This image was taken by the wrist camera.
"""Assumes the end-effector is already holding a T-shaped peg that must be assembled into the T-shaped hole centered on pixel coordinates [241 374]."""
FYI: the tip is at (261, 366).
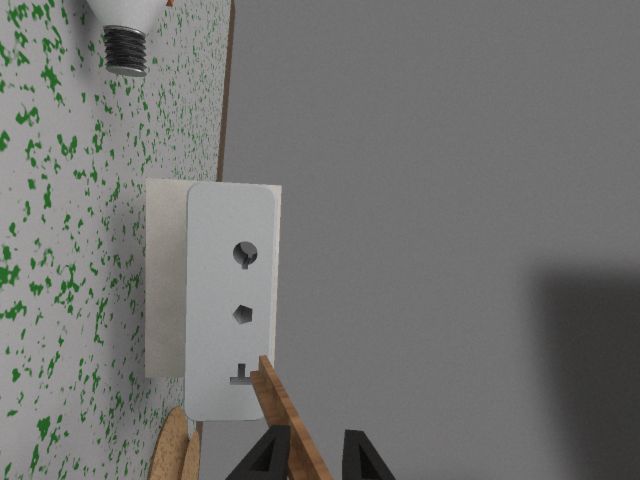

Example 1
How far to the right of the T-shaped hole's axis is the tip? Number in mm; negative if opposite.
8.2
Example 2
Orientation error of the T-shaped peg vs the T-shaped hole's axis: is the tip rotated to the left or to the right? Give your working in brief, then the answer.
Tip at (261, 366)
50 mm back along its center line: (298, 440)
If it were straight, that would be at (254, 441)
The difference has a component of 44.0 px to the right
At about 3.42 px/mm, that's 44.0 / 3.42 = 12.9 mm
Its tail end leans asin(12.9 / 50) = 15° that way, so its tip points to the left
=> Left
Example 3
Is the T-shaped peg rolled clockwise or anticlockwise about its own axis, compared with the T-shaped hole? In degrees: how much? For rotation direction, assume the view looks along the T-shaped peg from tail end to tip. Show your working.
Across its tip, its midline runs from (251, 367) to (271, 364)
Matched to the T-shaped hole, that would run from (251, 367) to (271, 364)
So it's rolled about 0°
=> 0°
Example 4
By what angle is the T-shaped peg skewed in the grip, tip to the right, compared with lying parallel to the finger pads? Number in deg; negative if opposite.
-23
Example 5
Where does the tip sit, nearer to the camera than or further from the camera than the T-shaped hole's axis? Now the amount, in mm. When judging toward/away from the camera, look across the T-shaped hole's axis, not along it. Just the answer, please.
Nearer, 12.6 mm
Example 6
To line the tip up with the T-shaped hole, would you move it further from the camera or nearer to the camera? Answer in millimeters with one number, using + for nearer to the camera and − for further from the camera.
-12.6
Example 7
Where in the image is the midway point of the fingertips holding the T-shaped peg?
(316, 445)
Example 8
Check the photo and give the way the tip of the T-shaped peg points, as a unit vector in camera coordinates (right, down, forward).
[-0.36, -0.13, 0.92]
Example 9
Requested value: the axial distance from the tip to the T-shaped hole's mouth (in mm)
16.6 mm
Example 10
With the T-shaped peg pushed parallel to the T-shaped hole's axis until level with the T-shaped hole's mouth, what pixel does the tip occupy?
(263, 350)
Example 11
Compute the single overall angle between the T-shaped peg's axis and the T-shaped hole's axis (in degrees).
15°
